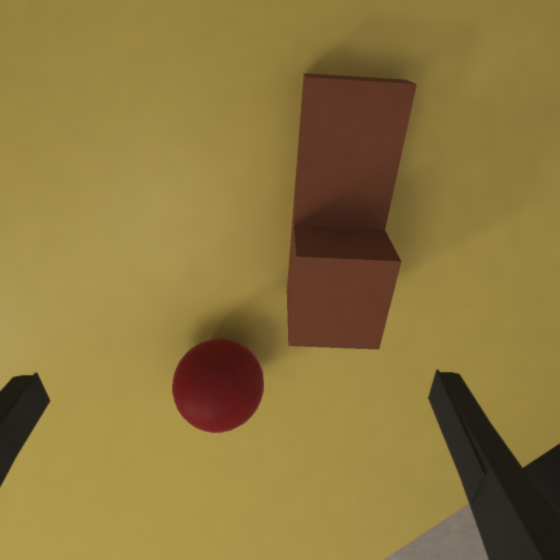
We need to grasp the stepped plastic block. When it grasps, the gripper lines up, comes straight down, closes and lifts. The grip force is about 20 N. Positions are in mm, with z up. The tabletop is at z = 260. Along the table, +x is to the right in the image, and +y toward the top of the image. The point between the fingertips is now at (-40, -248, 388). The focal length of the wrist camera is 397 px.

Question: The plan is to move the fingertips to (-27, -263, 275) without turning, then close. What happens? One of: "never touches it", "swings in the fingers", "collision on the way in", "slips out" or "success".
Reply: collision on the way in

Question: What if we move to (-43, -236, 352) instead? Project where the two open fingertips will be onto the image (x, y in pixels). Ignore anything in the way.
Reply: (83, 265) and (392, 262)

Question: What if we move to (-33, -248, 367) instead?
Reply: (108, 328) and (432, 326)
